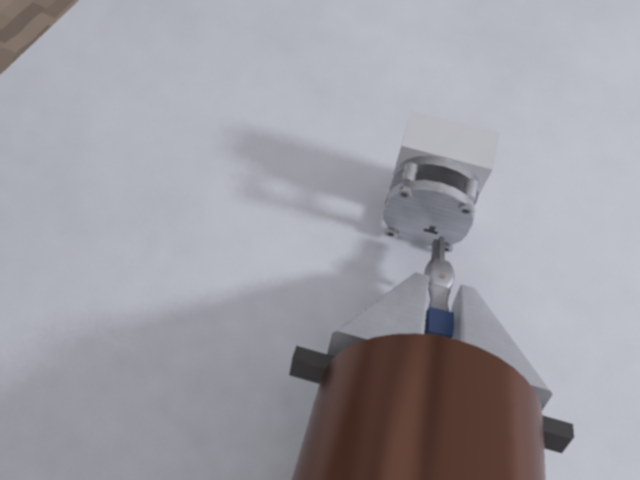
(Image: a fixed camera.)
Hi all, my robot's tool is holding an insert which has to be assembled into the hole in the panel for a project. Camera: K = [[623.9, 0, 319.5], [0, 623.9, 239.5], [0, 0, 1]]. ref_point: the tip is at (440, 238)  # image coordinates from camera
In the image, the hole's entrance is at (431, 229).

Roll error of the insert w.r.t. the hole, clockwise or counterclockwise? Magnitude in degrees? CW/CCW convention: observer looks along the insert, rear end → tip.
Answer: Unclear from this view: probably between 16.0° clockwise and 20.0° counterclockwise. A closer look or another angle would help.

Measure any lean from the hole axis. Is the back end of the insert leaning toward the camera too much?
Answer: Yes

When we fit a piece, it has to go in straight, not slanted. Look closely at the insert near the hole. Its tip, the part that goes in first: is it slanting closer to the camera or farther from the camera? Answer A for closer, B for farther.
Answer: B

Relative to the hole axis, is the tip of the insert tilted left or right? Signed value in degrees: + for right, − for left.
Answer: -8.8

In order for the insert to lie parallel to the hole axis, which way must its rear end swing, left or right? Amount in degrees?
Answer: Left, 8.8°
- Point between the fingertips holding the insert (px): (440, 290)
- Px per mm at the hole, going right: 2.5
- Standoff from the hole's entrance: 3.5 mm
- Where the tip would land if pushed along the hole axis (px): (441, 231)
